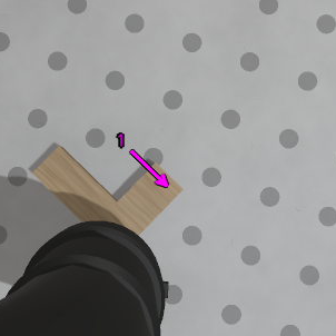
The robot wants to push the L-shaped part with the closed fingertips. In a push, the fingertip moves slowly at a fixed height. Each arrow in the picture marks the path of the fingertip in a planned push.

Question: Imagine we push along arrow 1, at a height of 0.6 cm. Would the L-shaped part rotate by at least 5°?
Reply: Yes
